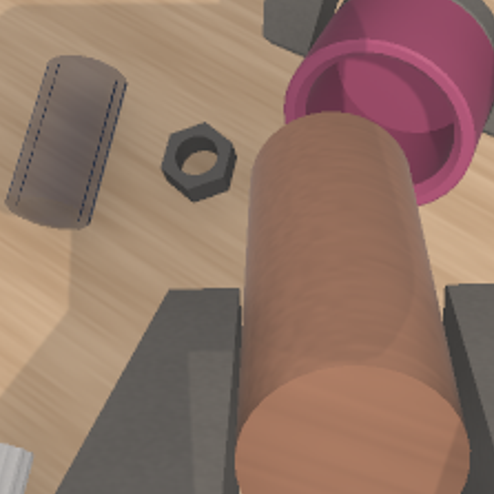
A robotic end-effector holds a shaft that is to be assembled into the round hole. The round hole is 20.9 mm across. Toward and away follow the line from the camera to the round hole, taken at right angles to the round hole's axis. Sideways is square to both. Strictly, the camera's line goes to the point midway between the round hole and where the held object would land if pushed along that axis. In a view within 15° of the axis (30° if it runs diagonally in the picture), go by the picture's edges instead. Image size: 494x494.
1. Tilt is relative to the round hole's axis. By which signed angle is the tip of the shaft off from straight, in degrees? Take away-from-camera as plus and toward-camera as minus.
+15°
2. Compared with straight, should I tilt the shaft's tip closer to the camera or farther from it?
Closer to the camera.
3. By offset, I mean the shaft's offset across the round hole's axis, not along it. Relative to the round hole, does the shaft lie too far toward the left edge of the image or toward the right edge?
It lies too far toward the left edge.
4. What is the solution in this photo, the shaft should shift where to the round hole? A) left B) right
B
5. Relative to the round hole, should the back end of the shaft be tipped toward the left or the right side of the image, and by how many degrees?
Toward the left side, 15 degrees
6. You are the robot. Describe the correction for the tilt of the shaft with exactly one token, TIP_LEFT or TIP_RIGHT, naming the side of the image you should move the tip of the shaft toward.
TIP_RIGHT
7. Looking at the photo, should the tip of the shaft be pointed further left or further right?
It should be pointed further right.
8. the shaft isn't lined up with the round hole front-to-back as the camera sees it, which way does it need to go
forward, toward the camera
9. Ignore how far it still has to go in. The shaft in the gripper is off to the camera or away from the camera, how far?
Away from the camera, 2 mm.
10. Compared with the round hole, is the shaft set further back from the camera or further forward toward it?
Further back
